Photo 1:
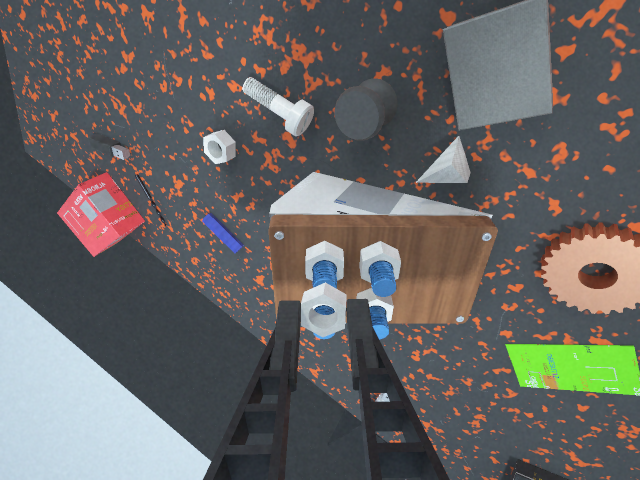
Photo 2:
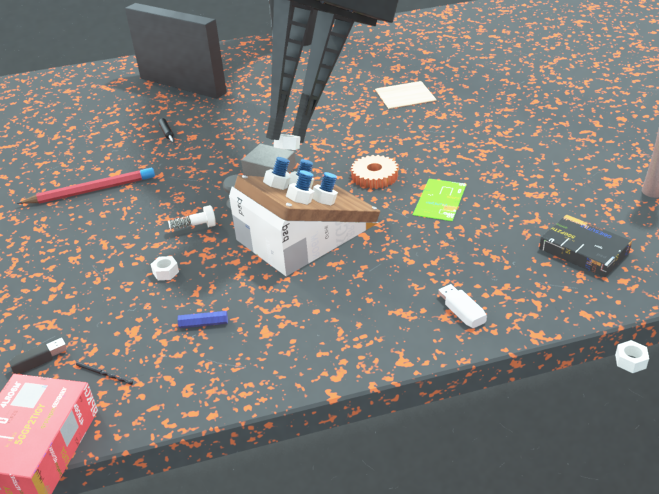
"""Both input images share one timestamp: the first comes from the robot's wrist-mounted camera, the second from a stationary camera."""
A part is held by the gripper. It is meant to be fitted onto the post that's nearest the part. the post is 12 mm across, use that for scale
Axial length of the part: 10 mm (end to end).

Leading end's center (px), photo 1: (325,303)
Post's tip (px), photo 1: (324,288)
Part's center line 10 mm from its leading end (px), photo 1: (323,316)
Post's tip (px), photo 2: (283,159)
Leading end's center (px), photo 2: (286,148)
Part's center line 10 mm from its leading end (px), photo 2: (287,136)
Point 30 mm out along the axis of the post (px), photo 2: (293,125)
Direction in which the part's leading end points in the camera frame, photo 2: [-0.09, 0.97, 0.24]
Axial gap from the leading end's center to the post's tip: 10 mm
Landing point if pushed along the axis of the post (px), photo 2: (283,159)
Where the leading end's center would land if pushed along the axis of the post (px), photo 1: (324,288)
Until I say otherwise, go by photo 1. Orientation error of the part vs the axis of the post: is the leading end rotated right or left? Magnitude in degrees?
5.4° right
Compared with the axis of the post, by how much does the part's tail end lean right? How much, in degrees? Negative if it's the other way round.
-5.4
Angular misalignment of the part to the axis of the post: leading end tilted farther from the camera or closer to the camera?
Farther
